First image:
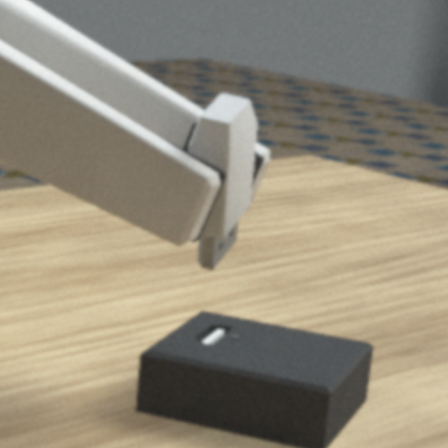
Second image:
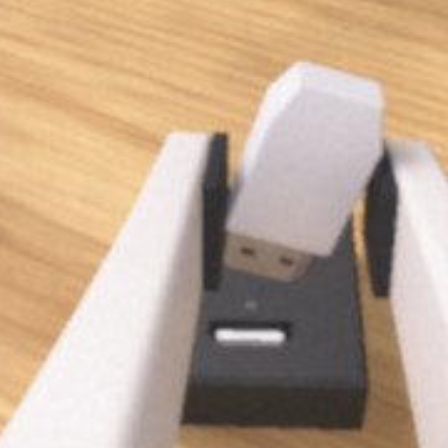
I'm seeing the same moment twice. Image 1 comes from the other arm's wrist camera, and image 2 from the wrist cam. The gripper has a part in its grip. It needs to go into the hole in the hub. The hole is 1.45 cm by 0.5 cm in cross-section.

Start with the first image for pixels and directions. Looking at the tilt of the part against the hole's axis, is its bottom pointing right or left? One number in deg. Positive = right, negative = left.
1

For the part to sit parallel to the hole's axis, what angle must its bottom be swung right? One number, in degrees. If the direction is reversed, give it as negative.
-1

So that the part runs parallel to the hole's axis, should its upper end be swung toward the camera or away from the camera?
Away

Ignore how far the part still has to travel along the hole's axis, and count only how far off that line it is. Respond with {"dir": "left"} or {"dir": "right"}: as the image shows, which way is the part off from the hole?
{"dir": "left"}

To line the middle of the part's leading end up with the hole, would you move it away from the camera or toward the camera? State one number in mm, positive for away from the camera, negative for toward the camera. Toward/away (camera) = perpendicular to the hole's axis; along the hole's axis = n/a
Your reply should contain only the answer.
1.1

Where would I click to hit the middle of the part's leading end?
(215,253)

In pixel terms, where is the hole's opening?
(212,333)

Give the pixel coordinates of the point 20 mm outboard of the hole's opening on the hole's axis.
(220,247)

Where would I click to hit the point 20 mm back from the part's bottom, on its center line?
(221,174)

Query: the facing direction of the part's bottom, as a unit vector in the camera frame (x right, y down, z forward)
[-0.03, 0.80, 0.59]

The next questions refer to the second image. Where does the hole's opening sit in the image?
(250,332)

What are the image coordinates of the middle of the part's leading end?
(259,264)

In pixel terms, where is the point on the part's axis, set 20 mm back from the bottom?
(301,170)

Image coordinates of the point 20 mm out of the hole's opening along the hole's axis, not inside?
(250,256)

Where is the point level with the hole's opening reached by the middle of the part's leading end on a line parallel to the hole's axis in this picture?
(257,335)

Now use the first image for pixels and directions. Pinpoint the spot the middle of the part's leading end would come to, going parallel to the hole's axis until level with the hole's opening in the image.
(208,334)

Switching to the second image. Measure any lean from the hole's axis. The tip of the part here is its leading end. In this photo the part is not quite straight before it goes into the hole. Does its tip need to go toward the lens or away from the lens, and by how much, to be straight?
Away from the lens, 5°

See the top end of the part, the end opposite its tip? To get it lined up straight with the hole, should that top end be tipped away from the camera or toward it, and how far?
Toward the camera, 5 degrees.

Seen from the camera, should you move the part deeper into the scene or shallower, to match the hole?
Deeper

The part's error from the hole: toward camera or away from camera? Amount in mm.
Toward camera, 0.6 mm.
